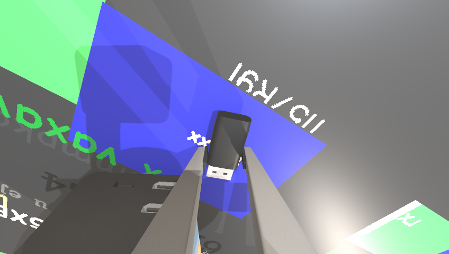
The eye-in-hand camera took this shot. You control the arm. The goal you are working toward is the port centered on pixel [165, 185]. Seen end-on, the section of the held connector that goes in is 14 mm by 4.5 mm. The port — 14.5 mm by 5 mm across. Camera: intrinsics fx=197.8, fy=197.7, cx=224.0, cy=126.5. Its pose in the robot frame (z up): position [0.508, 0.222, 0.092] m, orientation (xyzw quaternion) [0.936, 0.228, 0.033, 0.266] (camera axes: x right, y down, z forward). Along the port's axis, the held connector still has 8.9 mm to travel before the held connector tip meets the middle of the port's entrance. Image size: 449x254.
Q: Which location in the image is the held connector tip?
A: (218, 175)
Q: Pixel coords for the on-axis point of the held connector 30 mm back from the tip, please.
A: (230, 131)
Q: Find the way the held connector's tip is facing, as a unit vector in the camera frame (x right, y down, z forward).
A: [-0.22, 0.86, 0.45]
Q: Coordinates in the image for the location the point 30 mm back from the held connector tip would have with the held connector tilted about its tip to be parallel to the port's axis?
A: (217, 131)
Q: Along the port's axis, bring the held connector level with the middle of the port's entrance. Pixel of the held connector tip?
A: (218, 186)
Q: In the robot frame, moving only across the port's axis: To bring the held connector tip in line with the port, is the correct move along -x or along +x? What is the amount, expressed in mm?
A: -x, 28.5 mm
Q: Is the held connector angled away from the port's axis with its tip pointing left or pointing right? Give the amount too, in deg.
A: left, 13 degrees
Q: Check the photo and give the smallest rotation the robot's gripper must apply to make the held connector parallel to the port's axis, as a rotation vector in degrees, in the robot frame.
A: [3, 2, 13]
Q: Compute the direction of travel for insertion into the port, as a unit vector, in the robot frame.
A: [0.45, -0.89, 0.00]
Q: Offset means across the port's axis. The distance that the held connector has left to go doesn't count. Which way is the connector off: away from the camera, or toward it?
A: toward
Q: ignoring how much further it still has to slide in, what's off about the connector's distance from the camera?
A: it's too close
